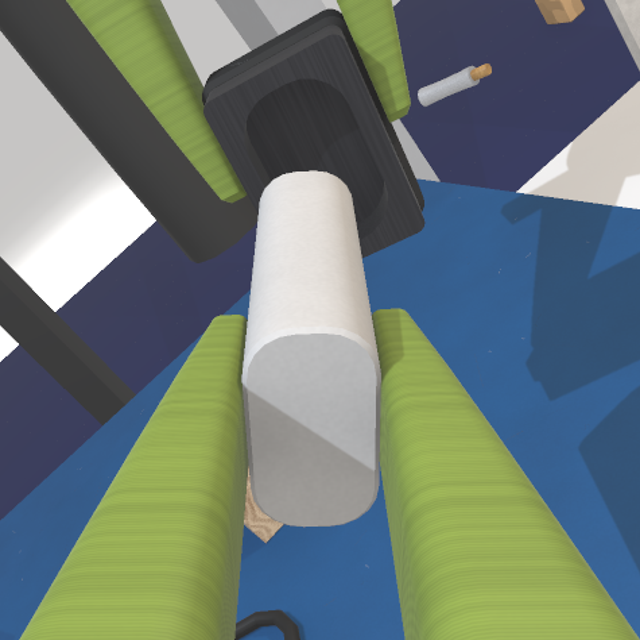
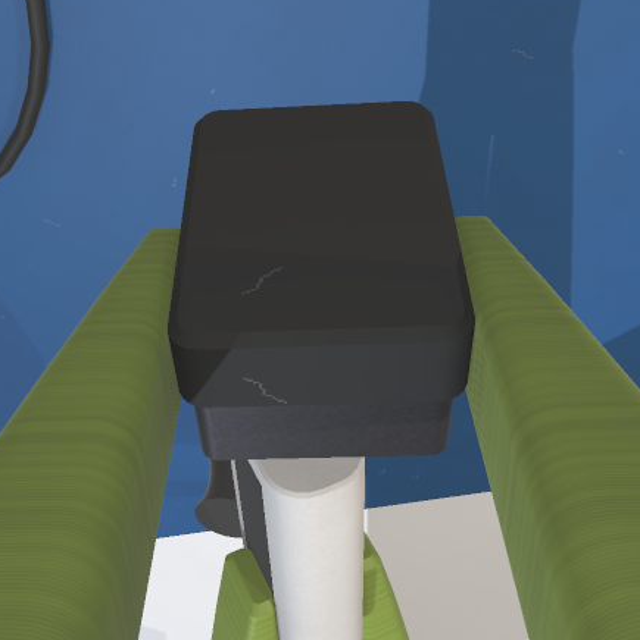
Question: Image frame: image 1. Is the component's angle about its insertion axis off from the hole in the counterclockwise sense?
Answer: No.

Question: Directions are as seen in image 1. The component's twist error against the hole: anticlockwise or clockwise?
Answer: The twist error is clockwise.

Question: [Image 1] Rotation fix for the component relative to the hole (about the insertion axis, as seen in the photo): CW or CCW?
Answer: CCW

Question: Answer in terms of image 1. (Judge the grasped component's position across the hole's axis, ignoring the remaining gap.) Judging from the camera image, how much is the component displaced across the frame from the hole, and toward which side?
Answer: 2.9 mm toward the left

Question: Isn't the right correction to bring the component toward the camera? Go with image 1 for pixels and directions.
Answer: Yes
